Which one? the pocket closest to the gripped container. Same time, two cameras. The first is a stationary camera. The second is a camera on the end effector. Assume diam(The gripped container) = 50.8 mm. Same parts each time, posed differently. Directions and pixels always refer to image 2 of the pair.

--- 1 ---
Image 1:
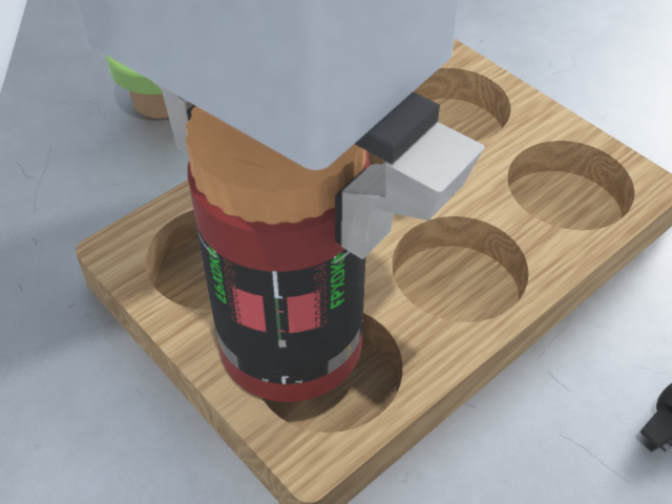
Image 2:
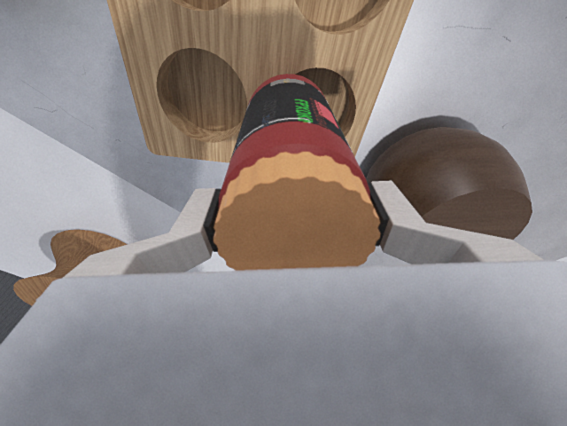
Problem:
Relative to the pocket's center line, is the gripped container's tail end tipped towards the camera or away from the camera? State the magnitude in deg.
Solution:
0°

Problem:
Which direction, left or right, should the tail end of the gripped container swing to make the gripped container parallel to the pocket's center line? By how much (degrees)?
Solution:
0°
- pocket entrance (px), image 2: (313, 116)

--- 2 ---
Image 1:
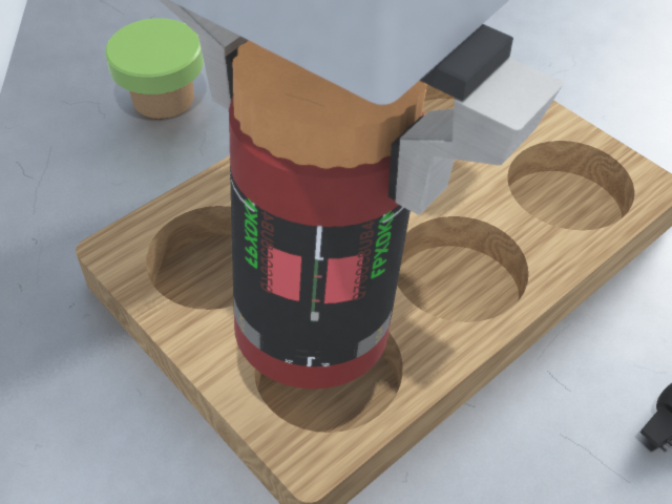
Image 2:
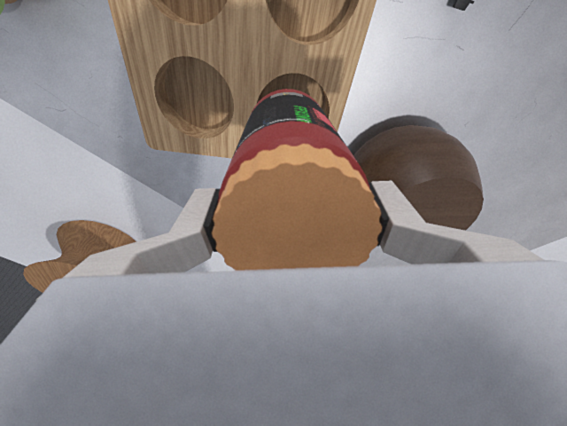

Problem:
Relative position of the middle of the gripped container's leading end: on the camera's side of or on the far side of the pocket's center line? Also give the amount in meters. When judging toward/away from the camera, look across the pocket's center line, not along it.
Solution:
0.003 m to the far side

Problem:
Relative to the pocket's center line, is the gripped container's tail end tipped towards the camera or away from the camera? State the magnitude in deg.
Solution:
6° towards

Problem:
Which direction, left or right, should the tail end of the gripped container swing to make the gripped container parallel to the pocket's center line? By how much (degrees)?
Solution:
1° left
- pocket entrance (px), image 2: (292, 115)

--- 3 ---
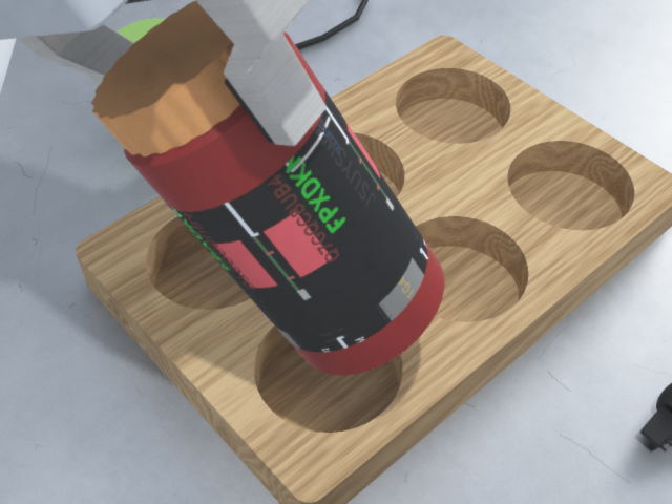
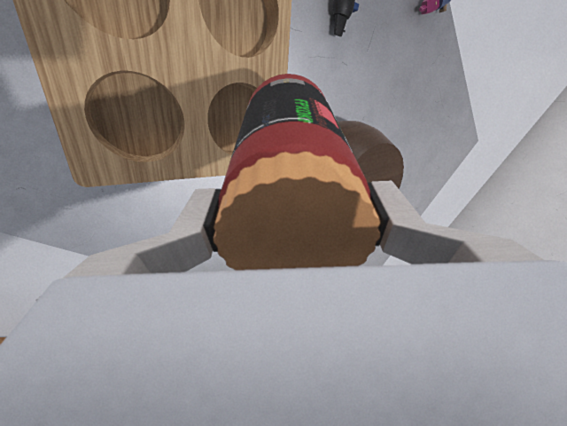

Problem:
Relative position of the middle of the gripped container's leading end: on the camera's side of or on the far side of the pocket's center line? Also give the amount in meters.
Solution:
0.013 m to the far side

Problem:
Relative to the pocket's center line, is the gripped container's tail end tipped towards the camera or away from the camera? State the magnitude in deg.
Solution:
24° towards

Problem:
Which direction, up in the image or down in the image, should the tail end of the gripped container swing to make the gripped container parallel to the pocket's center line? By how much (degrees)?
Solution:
21° up
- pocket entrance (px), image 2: (243, 122)
